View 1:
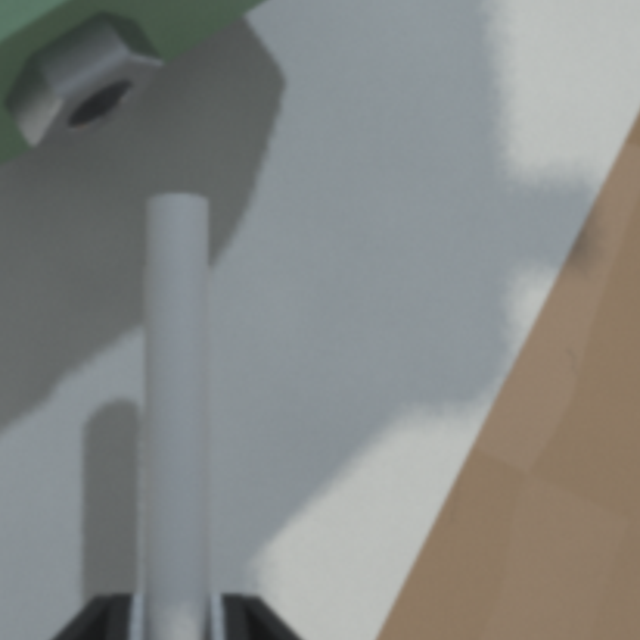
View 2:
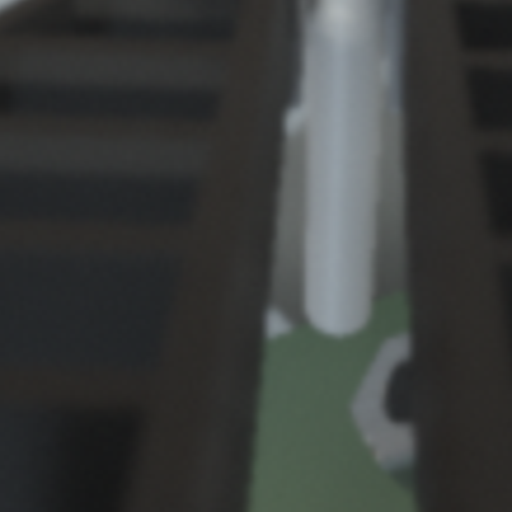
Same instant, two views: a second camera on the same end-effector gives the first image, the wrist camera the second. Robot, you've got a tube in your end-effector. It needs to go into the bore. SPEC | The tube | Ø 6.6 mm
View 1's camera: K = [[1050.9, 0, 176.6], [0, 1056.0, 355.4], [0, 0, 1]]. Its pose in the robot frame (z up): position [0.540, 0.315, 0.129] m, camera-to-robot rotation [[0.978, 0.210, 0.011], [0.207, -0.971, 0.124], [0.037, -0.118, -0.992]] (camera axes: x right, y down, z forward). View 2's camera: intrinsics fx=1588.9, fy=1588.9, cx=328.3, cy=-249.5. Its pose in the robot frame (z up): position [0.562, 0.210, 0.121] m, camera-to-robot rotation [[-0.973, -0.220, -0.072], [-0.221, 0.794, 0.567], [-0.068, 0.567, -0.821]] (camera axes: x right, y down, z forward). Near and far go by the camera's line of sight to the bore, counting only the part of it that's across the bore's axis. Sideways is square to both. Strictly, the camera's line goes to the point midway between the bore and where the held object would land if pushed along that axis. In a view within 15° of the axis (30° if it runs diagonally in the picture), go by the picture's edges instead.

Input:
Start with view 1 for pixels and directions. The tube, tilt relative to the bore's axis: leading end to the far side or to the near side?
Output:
far side
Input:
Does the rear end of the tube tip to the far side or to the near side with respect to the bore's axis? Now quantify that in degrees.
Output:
near side, 8°
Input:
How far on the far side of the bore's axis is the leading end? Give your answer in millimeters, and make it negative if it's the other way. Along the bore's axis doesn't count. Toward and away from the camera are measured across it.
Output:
2.3
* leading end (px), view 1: (177, 202)
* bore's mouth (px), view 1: (99, 105)
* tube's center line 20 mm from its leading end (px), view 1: (177, 393)
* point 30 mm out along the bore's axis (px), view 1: (262, 346)
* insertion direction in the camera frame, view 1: [-0.55, -0.83, 0.08]
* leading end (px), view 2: (338, 305)
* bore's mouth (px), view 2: (414, 387)
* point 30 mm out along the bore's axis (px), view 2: (249, 217)
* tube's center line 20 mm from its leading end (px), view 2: (342, 174)
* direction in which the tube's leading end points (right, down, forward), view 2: [-0.01, 0.81, 0.58]
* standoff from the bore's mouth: 12.5 mm
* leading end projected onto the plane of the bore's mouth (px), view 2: (403, 372)
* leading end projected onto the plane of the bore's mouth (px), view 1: (111, 105)
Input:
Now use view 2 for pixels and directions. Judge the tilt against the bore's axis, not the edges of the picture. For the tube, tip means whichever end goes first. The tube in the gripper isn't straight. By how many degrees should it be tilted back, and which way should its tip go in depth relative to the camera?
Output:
23°, tip toward the camera
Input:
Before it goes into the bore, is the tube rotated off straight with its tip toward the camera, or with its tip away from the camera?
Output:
It's rotated with its tip away from the camera.
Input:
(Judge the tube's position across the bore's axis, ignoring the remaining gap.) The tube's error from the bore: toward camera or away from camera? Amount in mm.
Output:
Away from camera, 2.5 mm.
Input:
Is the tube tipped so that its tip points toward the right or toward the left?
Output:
Its tip points toward the left.
